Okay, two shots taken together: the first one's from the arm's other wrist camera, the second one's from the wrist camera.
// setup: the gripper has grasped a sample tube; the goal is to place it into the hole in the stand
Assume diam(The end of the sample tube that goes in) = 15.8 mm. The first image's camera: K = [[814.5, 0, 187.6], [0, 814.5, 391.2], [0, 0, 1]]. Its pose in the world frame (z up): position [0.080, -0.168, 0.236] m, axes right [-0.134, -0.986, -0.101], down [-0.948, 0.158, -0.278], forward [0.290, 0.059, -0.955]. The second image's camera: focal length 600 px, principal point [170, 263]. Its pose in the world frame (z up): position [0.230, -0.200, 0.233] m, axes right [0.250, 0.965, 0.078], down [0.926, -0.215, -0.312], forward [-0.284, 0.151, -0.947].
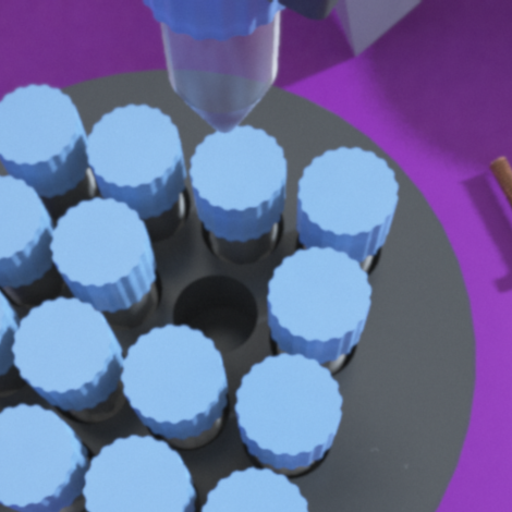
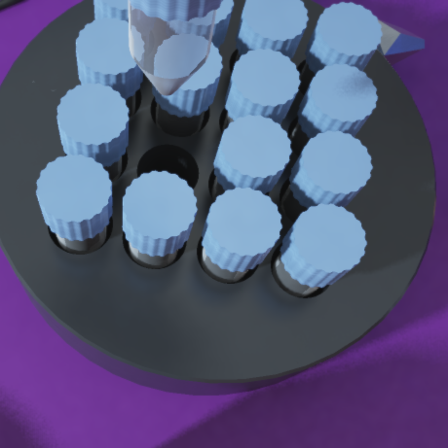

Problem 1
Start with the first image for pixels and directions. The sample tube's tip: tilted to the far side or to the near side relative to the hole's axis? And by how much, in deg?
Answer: 1 degree to the far side
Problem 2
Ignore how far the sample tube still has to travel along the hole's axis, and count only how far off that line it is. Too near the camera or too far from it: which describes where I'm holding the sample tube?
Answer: Too far from it.
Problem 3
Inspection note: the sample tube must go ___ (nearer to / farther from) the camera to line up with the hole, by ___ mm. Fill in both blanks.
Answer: Nearer to, 8.7 mm
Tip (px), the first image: [225, 122]
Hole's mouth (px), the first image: [215, 314]
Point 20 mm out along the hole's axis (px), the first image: [208, 278]
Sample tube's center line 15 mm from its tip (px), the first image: [222, 61]
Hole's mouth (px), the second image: [168, 172]
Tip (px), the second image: [166, 88]
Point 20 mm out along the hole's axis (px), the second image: [173, 140]
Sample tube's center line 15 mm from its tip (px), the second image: [169, 41]
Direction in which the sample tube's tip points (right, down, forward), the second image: [-0.05, 0.32, 0.94]
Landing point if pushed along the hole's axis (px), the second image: [152, 200]
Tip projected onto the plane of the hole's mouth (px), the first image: [240, 275]
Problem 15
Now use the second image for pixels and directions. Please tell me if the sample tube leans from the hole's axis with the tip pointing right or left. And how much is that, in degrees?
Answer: 2 degrees right
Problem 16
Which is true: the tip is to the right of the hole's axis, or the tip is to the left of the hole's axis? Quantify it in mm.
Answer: 3.4 mm left
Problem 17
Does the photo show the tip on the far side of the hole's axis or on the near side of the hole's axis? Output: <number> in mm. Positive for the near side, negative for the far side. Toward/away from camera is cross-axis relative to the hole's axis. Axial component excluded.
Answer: 10.6
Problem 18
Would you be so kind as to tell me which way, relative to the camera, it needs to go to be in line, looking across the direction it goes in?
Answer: Away from the camera
